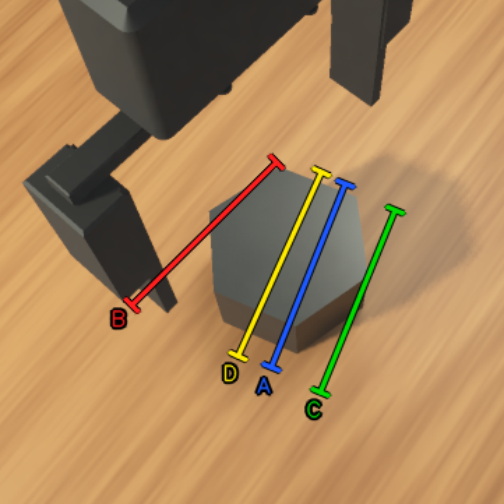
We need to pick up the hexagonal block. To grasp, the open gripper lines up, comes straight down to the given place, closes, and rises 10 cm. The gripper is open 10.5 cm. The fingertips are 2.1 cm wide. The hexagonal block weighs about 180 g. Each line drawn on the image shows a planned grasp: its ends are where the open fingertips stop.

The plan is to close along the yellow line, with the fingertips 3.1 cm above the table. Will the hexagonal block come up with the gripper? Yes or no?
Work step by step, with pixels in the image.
Open fingertips: (238, 356) and (321, 172)
Way in: clear.
The fingers overlap it by 1.4 cm from their tips.
Width at the pads: 7.1 cm
Once gripped, the pads press on it head-on.
Weight: about 180 g
Center of mass: (288, 260), 0.2 cm horizontally from the middle of where it's gripped
The pads can hold that.
Answer: Yes
